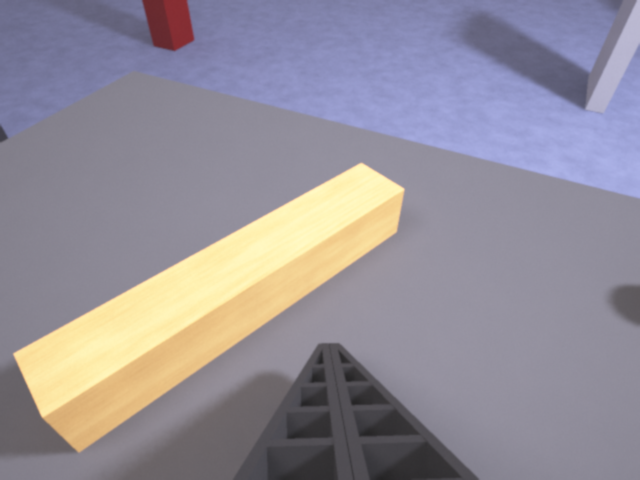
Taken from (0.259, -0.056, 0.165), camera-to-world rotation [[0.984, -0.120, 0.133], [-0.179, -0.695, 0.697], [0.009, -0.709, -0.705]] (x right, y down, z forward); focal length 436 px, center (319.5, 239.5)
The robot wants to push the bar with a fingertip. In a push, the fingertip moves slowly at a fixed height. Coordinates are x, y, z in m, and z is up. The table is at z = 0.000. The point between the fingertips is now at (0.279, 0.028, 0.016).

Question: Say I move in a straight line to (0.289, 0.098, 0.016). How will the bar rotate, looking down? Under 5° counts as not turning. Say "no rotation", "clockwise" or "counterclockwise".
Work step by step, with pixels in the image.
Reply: The push goes from (329, 357) to (321, 230).
In the image, it goes mostly up.
The center of mass is at (248, 279).
The push's line passes right of the center of mass.
Pushing up, right of the center of mass, turns it counterclockwise.
Answer: counterclockwise
